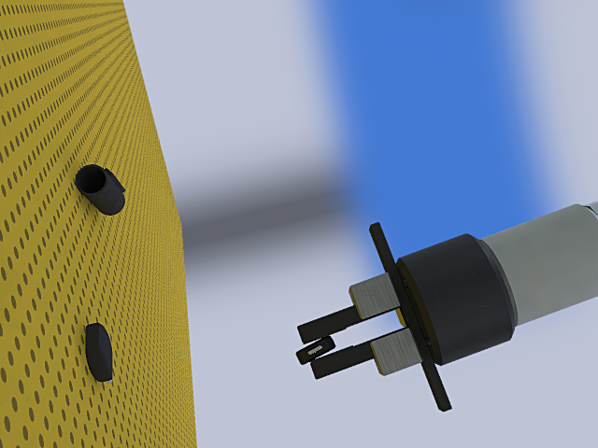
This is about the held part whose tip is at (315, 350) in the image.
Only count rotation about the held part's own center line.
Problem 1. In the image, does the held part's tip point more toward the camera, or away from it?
toward
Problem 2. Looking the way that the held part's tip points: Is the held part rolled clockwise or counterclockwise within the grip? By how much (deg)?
7.6 deg clockwise
